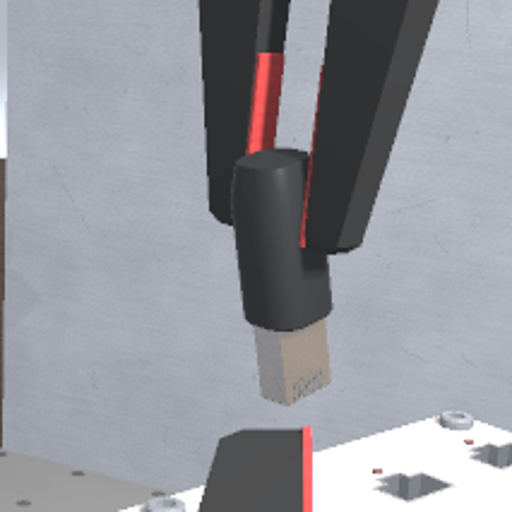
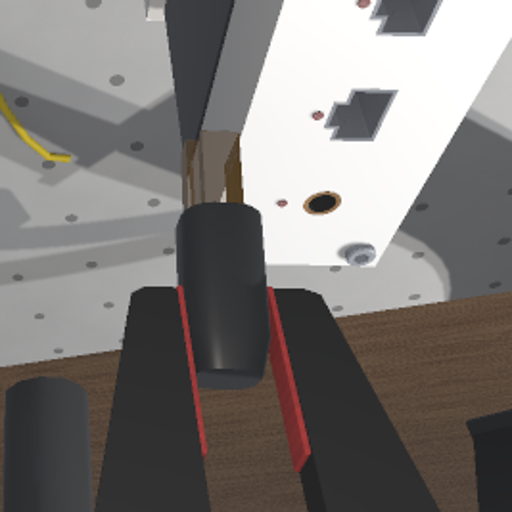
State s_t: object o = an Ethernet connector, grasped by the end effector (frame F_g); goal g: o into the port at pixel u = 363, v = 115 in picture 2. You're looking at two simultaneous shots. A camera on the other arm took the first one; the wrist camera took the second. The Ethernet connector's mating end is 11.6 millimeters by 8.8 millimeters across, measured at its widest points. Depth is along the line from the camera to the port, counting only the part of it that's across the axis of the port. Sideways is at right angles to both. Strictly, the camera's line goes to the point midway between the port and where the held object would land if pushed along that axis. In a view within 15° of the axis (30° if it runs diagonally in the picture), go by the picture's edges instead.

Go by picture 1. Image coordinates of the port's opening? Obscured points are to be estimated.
(415, 487)
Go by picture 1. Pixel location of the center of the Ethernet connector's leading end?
(296, 390)
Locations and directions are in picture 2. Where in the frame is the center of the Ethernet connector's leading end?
(213, 147)
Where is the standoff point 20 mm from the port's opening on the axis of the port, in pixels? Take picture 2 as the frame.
(387, 196)
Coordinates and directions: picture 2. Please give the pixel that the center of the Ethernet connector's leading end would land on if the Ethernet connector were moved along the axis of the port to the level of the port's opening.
(207, 111)
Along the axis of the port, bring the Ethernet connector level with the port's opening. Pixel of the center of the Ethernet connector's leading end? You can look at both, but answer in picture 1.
(293, 438)
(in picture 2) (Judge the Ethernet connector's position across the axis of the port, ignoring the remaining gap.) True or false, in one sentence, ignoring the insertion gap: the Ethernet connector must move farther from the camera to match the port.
True, it must move farther from the camera.
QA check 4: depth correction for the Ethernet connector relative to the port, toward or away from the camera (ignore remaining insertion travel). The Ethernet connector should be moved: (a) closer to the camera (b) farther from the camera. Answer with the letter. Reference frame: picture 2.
b
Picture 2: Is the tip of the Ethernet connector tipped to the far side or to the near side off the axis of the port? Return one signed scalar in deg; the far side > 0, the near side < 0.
-10
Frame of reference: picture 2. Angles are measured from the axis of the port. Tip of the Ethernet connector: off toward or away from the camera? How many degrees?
Toward, 10°
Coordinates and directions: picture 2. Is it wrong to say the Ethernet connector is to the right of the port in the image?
Yes
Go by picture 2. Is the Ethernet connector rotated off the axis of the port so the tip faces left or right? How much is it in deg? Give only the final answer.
6 degrees right
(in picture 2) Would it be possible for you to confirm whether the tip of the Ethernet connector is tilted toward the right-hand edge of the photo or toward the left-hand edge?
It is tilted toward the right-hand edge.
